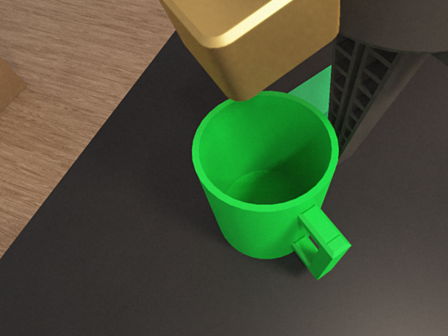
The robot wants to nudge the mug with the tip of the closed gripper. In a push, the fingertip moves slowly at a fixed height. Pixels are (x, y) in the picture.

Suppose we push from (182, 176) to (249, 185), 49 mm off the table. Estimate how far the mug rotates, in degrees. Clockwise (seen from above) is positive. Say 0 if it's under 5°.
0
